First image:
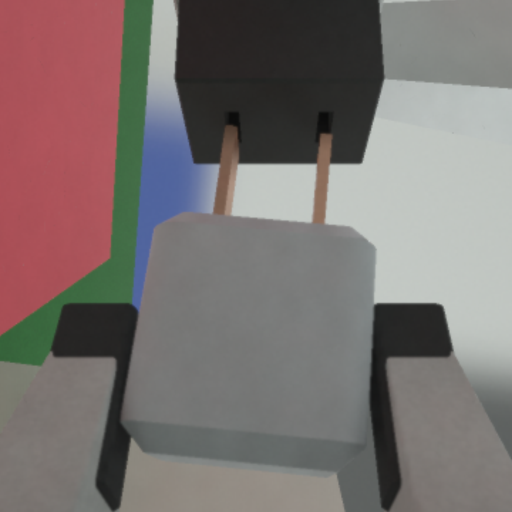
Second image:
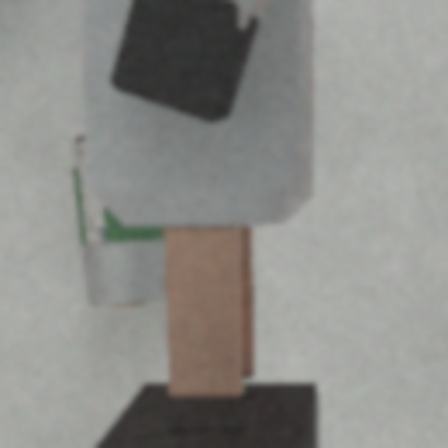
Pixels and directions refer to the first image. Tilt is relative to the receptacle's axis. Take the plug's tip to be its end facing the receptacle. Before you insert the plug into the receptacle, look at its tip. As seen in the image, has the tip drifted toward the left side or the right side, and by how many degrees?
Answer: The right side, 6 degrees
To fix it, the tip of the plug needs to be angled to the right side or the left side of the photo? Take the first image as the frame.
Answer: It needs to be angled to the left side.
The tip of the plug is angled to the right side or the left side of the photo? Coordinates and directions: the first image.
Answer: It is angled to the right side.
